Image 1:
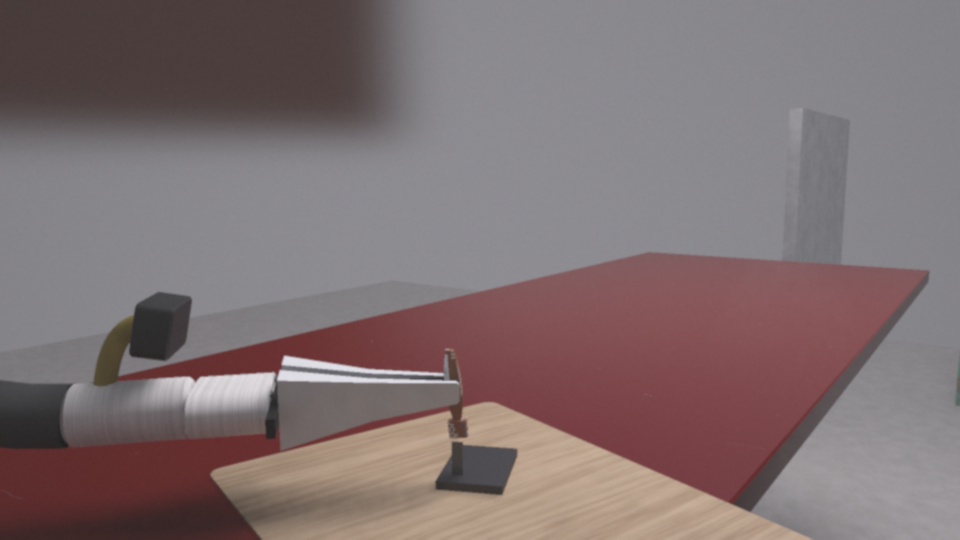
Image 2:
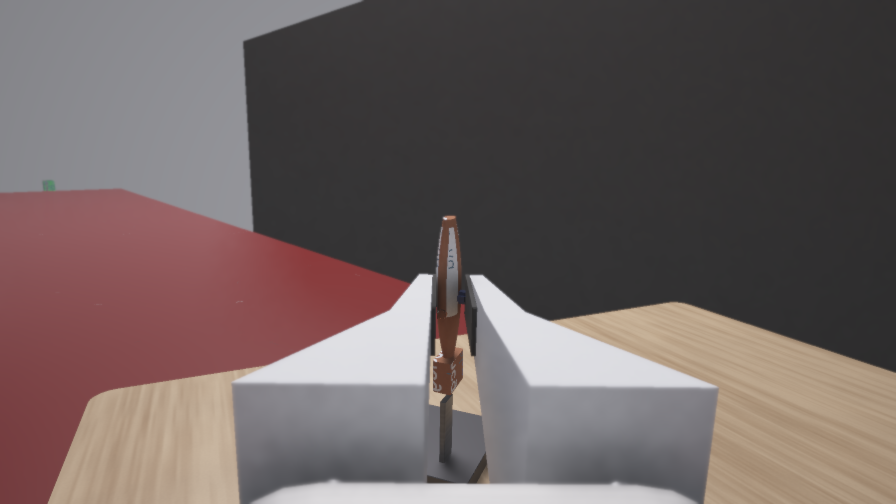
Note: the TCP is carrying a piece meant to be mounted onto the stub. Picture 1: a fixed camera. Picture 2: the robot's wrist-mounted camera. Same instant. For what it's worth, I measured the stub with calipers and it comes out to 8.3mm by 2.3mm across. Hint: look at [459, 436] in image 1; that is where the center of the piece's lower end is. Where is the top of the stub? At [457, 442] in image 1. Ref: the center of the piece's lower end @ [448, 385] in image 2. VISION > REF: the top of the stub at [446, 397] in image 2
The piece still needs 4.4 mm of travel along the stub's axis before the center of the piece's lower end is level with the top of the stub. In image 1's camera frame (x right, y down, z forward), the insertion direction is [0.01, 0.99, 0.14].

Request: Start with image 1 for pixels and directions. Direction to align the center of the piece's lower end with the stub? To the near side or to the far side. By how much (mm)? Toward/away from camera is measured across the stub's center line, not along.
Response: 0 mm

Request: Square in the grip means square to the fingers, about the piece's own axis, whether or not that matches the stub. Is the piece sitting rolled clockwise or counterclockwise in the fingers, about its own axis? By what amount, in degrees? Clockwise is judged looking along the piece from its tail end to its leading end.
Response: clockwise, 22.7°

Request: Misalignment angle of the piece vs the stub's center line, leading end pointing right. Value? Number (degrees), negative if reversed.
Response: 5.3

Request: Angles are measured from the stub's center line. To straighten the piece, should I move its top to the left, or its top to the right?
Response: Top to the right
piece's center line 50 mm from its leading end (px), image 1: [451, 369]
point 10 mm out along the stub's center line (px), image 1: [456, 428]
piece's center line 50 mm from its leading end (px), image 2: [449, 257]
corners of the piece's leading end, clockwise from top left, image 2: [446, 374], [463, 378], [450, 396], [432, 392]
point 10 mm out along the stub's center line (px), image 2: [447, 372]
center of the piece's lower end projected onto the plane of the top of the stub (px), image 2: [448, 396]
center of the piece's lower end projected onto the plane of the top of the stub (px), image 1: [459, 442]

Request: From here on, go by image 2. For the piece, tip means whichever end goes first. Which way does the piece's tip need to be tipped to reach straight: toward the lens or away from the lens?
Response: Toward the lens, by 5.2°.

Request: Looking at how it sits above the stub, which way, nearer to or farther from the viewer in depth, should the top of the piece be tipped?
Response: Away from the viewer
